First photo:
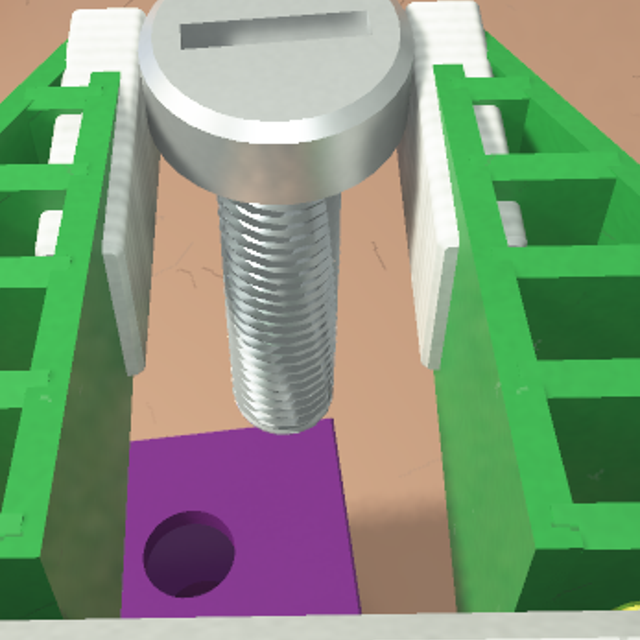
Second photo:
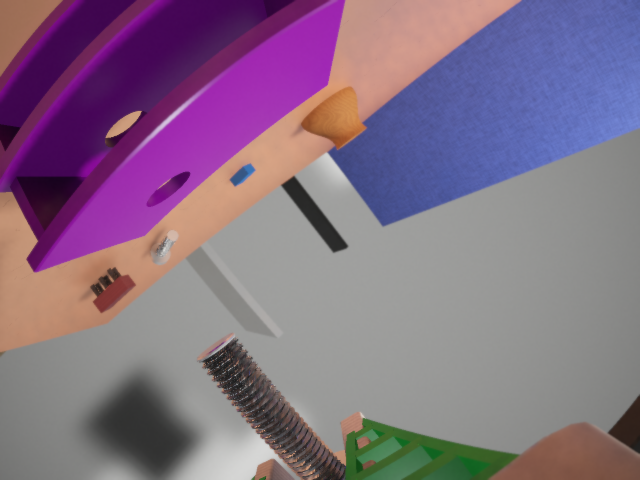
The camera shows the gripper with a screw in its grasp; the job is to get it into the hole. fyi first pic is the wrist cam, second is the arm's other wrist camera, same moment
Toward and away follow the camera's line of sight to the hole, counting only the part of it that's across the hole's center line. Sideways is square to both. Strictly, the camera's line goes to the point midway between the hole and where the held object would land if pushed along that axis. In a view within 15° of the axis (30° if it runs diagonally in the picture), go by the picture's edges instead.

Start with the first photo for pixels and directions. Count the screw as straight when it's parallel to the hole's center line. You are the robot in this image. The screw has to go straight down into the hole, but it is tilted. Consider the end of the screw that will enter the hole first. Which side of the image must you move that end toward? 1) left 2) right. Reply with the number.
2

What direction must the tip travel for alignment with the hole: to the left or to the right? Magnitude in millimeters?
Left, 15.1 mm

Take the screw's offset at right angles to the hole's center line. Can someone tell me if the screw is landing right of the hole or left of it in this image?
It's landing right of it.

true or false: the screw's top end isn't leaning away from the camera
true

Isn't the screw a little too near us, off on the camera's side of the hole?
Yes

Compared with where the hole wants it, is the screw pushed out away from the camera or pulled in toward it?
Pulled in
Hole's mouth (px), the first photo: (189, 553)
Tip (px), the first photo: (283, 390)
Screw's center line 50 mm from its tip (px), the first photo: (277, 96)
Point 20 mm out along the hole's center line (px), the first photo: (169, 468)
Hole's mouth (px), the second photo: (168, 189)
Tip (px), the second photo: (214, 345)
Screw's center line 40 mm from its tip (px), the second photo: (310, 458)
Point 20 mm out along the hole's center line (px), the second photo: (220, 258)
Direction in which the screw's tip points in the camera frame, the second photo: [-0.57, -0.82, -0.02]
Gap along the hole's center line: 35.0 mm
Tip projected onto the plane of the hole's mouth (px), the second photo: (123, 231)
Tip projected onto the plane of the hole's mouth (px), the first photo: (302, 550)

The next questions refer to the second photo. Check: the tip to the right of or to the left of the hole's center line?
Left
